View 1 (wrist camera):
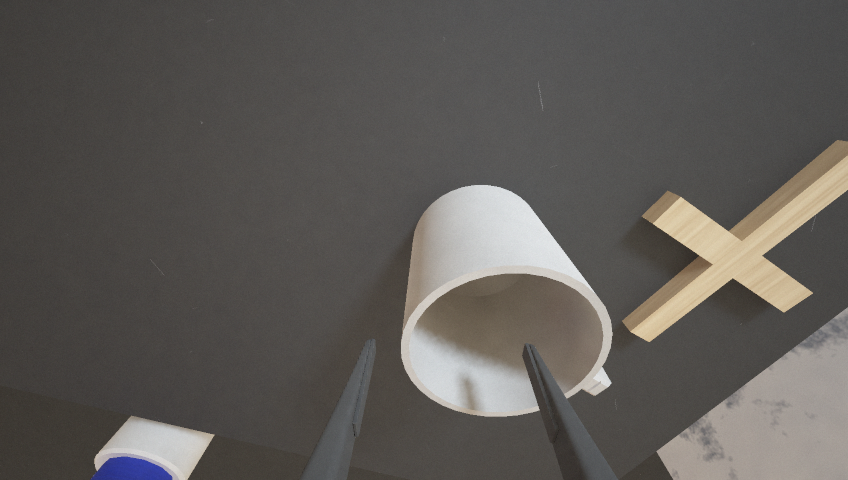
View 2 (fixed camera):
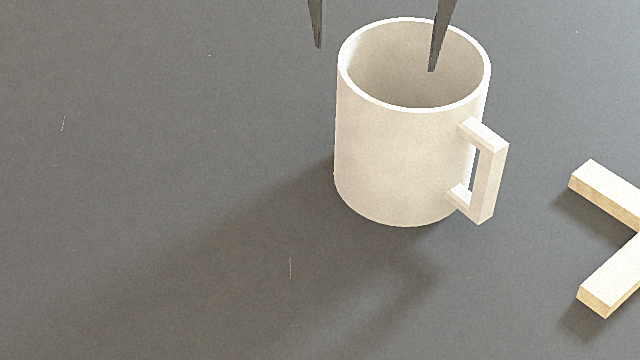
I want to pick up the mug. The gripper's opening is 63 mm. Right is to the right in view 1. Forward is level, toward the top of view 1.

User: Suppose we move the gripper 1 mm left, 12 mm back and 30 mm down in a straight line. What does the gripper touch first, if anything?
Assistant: Nothing
